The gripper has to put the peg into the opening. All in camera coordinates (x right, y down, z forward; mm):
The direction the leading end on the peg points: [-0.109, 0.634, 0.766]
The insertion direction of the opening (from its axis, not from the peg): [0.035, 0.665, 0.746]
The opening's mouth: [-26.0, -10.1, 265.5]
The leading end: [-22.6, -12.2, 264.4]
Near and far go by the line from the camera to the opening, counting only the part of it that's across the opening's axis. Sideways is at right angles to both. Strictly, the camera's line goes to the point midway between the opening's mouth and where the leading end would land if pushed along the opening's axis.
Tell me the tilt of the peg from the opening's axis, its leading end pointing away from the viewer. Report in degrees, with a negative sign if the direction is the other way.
+3

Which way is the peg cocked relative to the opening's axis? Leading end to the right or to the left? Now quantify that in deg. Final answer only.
Left, 8°

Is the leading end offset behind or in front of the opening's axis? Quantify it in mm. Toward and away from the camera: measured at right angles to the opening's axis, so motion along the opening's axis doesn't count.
0 mm

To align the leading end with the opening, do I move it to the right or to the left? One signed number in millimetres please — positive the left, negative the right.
+4
